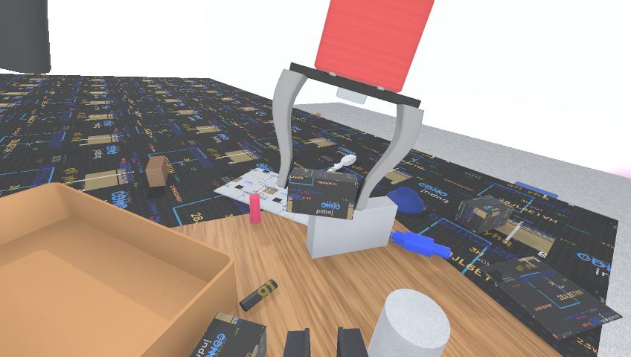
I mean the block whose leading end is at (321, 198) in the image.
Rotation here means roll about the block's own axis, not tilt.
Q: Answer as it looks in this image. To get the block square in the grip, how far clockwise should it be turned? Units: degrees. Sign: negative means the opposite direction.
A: 10
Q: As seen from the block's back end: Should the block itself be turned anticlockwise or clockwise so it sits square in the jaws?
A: anticlockwise
